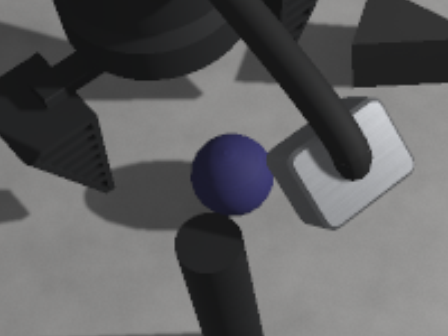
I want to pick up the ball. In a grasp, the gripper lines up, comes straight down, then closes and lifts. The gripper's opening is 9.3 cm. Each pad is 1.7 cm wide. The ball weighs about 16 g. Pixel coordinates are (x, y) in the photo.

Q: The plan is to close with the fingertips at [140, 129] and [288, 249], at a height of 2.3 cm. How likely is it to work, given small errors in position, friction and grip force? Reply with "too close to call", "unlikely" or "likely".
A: too close to call
